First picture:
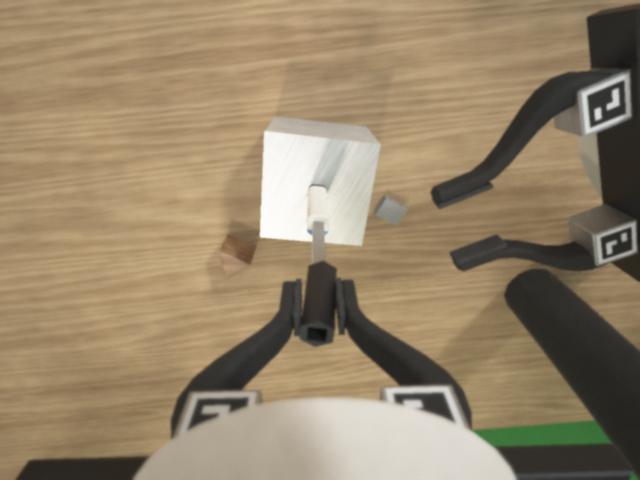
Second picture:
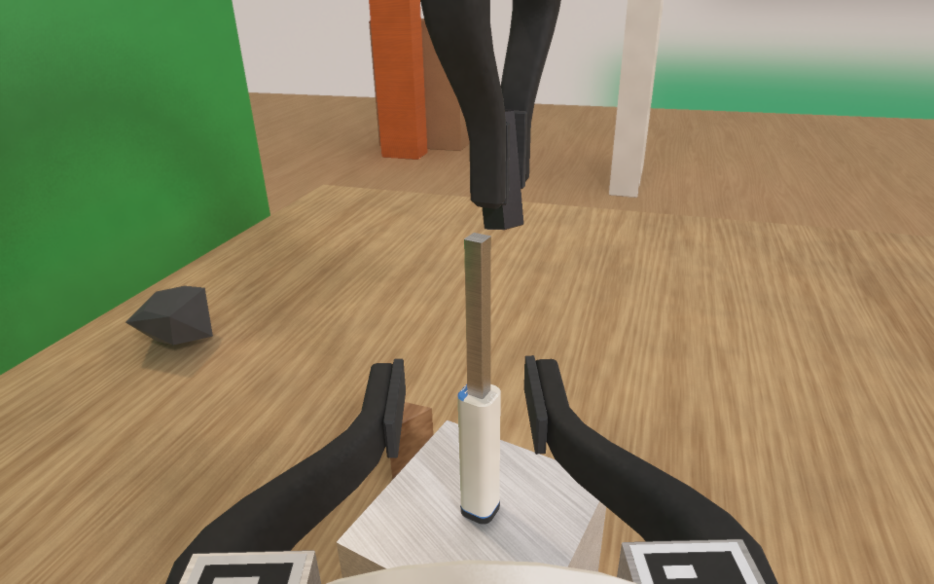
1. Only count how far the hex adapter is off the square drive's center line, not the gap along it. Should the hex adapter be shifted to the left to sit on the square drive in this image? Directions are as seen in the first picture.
Yes
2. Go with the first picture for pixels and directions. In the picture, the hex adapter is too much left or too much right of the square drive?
Too much right
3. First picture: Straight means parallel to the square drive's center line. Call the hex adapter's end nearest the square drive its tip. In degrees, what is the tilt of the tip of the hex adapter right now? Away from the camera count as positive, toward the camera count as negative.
-8°
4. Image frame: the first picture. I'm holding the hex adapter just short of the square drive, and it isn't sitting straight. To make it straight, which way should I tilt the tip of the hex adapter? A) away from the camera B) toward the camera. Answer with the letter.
A
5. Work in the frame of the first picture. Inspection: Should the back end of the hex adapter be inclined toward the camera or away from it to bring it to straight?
The back end should be inclined 8° toward the camera.
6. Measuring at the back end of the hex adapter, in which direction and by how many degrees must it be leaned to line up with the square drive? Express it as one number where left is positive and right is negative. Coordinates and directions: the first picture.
-4°
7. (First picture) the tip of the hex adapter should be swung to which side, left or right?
left
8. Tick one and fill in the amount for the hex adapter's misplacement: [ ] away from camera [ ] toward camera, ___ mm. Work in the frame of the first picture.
Toward camera, 8.7 mm
